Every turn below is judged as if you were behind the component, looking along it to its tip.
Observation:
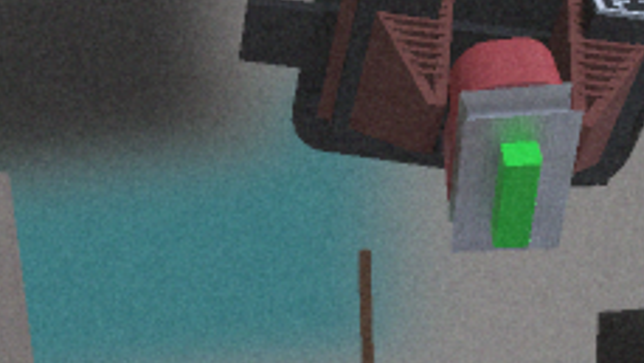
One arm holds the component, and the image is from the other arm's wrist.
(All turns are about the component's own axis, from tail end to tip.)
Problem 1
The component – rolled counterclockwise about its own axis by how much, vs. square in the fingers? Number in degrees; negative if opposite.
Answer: -12
